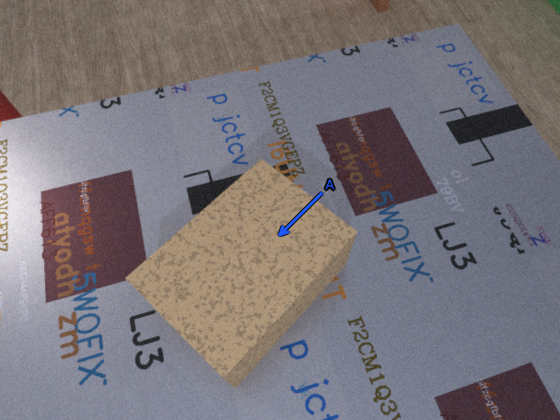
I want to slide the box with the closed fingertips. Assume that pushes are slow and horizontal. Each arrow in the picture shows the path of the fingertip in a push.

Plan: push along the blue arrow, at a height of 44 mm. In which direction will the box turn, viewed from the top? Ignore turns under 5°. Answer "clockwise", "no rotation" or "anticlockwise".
no rotation
